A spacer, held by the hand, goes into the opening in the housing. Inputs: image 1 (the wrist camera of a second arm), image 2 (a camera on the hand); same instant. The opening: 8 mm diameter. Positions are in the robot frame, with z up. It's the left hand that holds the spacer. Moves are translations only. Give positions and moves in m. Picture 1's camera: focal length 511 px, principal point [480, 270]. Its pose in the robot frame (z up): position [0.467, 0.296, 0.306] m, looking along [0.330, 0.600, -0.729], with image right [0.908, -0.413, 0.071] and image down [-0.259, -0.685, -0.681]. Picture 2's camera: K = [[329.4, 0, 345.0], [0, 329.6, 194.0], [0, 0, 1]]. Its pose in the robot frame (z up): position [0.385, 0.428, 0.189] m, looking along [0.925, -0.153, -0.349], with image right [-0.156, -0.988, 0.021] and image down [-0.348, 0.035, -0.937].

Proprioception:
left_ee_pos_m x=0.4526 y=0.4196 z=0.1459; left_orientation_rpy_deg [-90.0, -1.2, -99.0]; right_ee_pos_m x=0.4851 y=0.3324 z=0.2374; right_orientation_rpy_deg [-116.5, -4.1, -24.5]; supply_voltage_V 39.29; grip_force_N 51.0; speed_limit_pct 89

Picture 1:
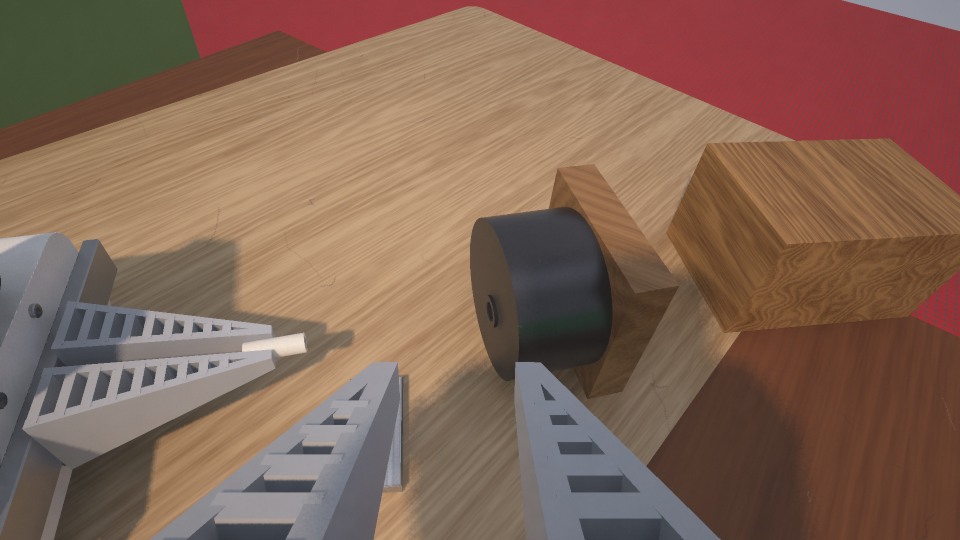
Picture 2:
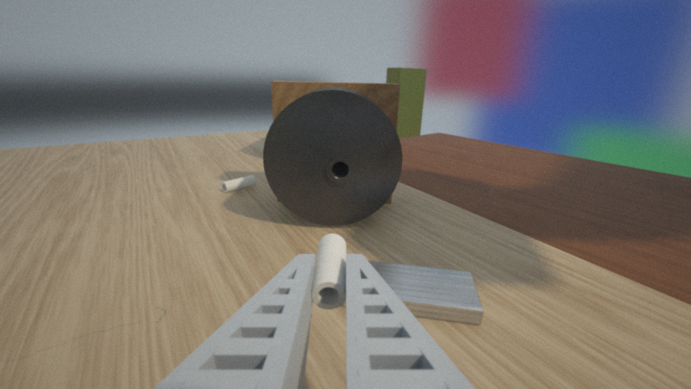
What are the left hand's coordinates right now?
x=0.4526 y=0.4196 z=0.1459
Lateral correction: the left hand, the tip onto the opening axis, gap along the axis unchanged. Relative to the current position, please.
x=-0.0002 y=-0.0011 z=0.0006
